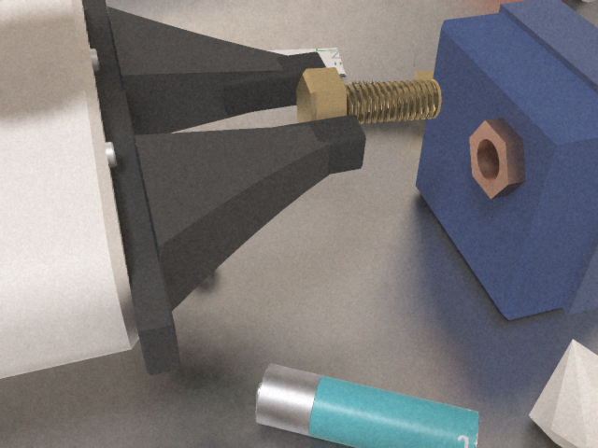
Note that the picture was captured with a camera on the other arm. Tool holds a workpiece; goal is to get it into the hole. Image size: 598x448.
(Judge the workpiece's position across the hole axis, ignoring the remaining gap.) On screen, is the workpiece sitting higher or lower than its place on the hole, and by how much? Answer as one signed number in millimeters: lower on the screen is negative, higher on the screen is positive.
+17 mm

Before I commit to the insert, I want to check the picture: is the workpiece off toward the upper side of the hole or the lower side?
It's off toward the upper side in the picture.

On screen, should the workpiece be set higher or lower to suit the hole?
lower

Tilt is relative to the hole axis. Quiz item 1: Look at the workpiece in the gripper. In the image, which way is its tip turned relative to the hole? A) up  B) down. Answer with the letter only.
B

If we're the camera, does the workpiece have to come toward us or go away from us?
toward us

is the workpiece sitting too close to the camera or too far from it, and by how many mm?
too far from the camera, 2 mm

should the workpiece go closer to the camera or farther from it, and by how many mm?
closer to the camera, 2 mm
